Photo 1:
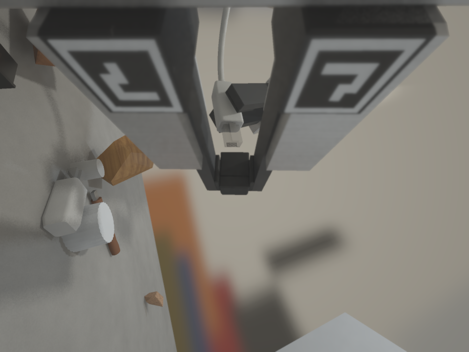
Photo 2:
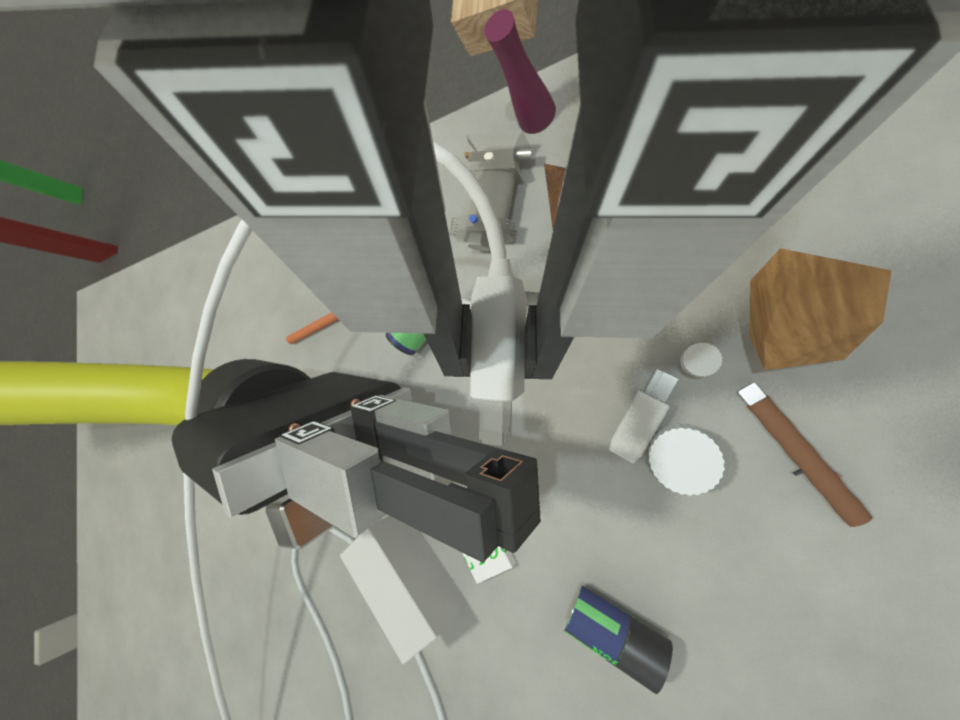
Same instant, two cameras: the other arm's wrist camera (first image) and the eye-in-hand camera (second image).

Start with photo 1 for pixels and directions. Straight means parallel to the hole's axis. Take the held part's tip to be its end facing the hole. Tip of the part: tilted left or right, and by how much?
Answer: Right by 11°
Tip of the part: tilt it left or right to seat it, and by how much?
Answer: Left by 11°
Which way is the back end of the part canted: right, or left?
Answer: It's canted left.
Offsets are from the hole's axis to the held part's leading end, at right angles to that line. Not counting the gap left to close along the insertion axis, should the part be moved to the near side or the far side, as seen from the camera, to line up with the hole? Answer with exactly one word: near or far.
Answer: far
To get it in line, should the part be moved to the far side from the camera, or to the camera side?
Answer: To the far side from the camera, 1.5 mm.
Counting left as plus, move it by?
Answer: -0.9 mm
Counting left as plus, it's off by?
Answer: 0.9 mm
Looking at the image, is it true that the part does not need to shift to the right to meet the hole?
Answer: No
